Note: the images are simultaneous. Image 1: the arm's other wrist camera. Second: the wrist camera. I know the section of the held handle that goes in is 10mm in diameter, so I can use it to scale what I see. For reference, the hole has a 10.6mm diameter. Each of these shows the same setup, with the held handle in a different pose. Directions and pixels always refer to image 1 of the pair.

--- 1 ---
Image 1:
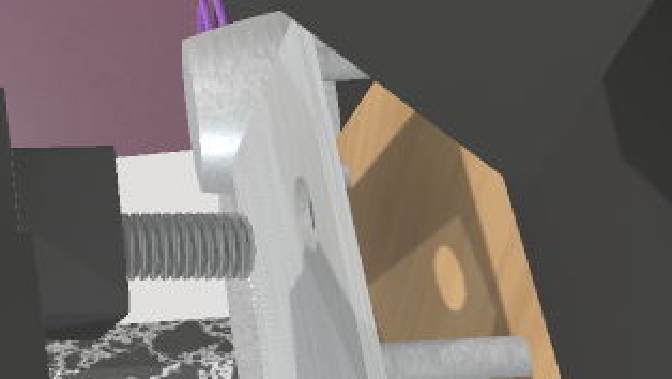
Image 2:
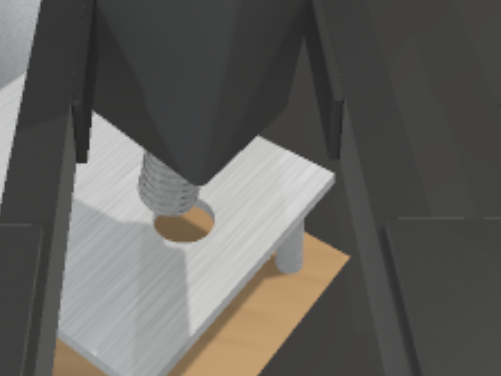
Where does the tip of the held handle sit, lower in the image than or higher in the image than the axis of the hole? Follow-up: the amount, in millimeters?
lower, 4 mm
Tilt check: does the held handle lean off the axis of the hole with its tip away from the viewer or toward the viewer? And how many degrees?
away, 11°
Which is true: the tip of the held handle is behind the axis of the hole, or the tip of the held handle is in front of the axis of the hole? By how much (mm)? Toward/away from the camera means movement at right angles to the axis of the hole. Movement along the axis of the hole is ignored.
in front, 2 mm
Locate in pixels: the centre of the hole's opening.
[304, 212]
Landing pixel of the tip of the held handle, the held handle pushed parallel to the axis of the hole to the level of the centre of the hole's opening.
[310, 241]

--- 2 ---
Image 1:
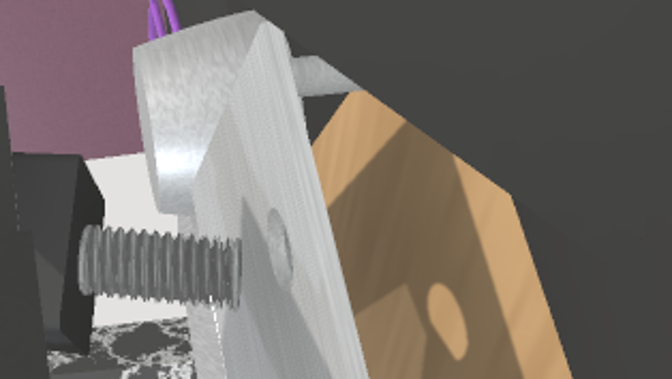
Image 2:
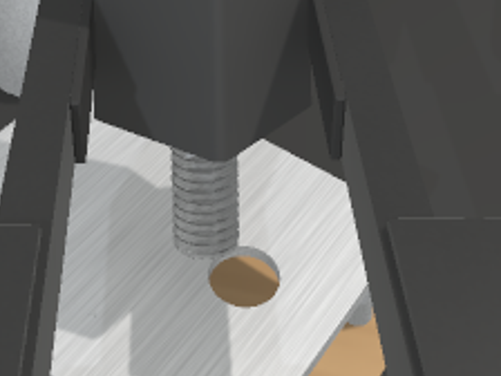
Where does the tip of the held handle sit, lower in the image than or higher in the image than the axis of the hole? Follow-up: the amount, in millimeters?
lower, 3 mm
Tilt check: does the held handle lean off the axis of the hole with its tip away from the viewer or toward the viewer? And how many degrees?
toward, 14°
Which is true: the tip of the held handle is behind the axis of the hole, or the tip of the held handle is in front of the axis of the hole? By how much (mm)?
behind, 5 mm
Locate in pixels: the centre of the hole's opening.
[279, 250]
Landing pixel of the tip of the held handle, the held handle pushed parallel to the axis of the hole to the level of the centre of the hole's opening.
[271, 271]

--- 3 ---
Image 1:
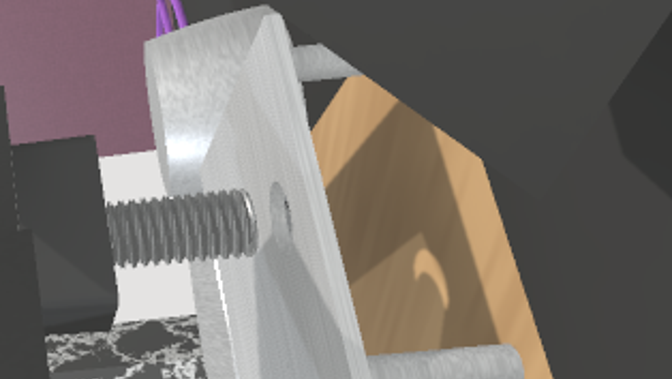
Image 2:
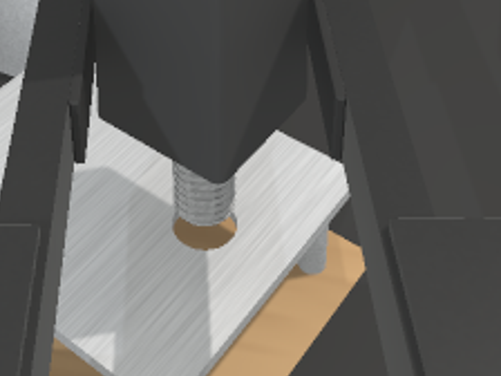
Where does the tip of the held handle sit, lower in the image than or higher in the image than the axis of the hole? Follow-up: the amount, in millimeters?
0 mm
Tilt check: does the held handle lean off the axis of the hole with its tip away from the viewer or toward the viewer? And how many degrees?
0°
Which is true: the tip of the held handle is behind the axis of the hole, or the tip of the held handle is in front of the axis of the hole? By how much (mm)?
0 mm
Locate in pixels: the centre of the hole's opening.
[280, 218]
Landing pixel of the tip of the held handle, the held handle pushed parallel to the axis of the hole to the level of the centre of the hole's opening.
[280, 218]

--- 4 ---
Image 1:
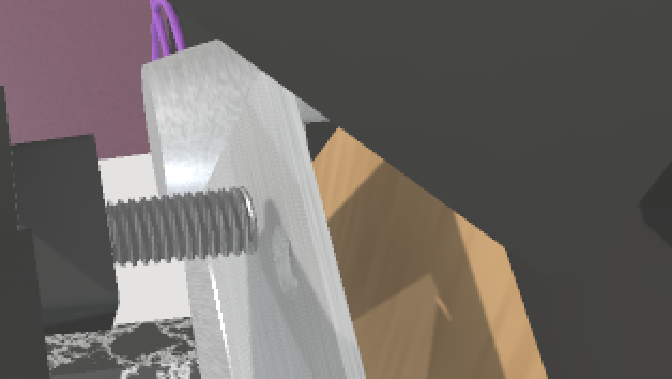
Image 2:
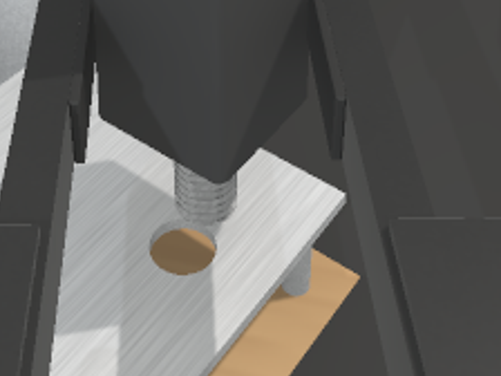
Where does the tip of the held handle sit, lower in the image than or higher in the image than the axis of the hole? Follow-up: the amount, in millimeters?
higher, 6 mm
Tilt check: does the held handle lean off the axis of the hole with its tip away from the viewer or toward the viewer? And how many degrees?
0°
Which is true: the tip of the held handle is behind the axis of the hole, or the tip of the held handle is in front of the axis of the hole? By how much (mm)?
behind, 2 mm
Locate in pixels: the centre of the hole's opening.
[284, 263]
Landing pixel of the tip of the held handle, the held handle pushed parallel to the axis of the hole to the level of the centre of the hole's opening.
[273, 217]

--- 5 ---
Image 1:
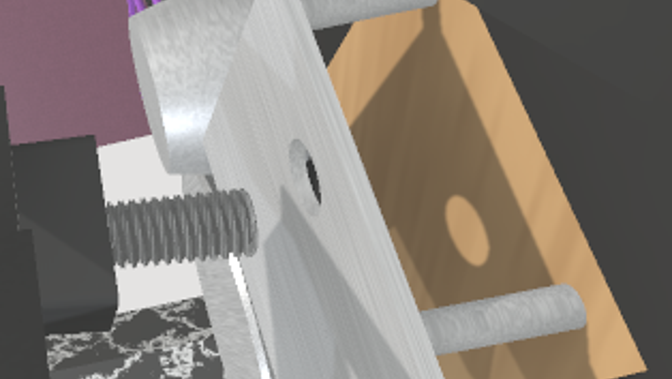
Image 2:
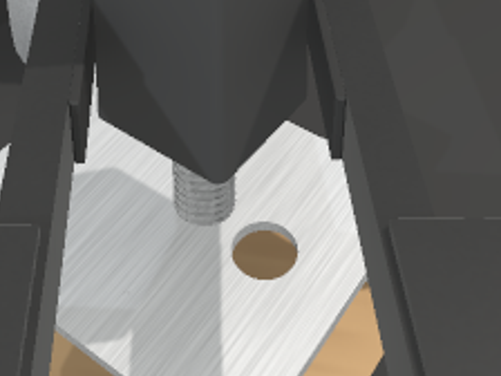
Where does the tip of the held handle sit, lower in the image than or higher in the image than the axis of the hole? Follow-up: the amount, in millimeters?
lower, 4 mm
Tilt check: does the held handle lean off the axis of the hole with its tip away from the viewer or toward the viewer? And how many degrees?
toward, 1°
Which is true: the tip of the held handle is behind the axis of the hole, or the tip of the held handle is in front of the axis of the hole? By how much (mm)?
behind, 9 mm
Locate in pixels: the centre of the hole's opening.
[304, 177]
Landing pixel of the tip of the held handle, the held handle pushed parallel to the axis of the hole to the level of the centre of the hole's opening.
[293, 213]
